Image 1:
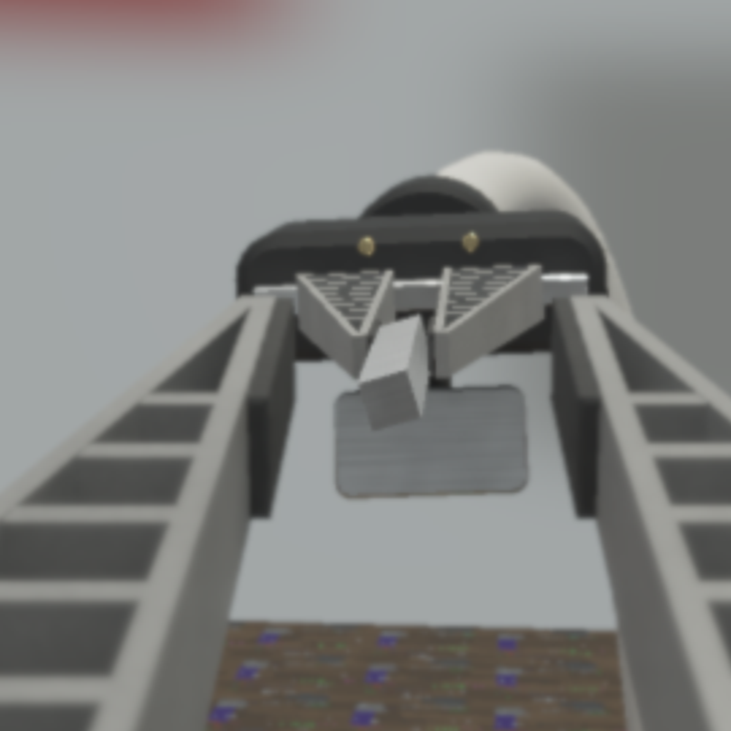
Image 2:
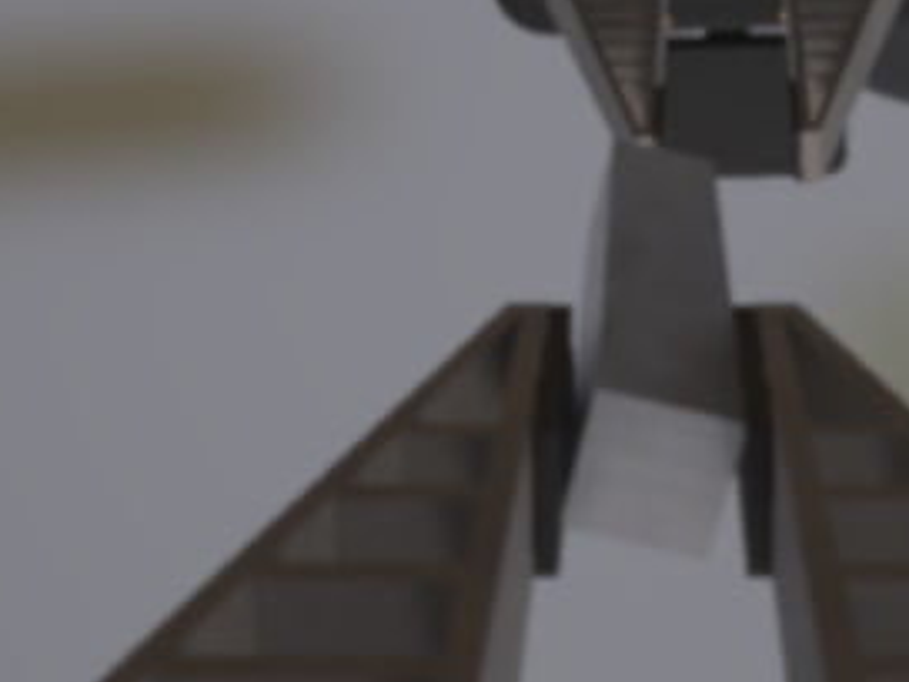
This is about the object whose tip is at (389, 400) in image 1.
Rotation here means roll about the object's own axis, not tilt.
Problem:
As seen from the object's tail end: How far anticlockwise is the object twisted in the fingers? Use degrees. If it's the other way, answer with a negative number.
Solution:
-14.3

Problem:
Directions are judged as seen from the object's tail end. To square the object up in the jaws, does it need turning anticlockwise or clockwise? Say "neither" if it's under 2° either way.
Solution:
Anticlockwise
